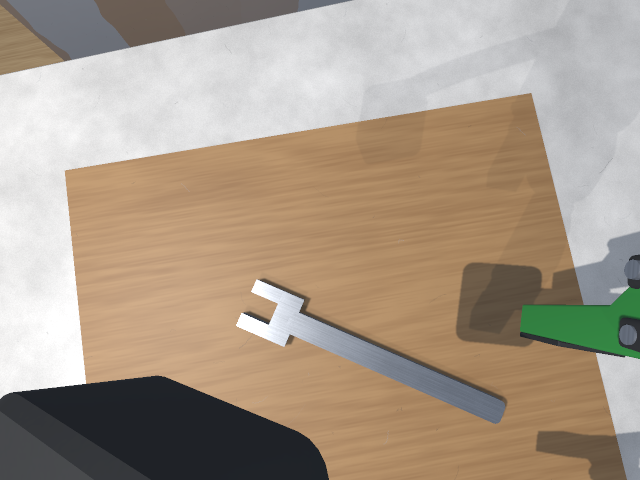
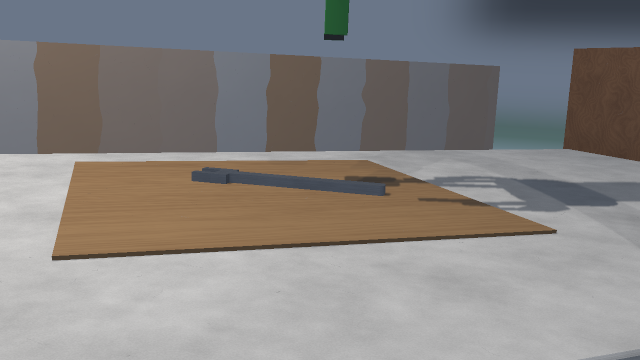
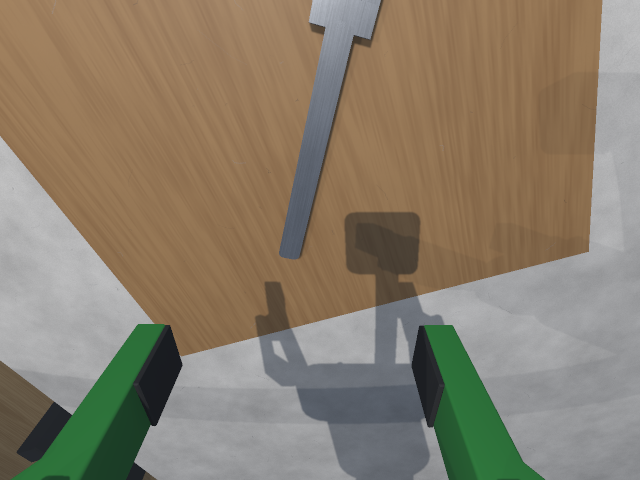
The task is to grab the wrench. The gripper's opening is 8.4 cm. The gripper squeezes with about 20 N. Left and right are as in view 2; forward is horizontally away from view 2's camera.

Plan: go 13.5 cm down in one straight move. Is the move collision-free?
Yes.
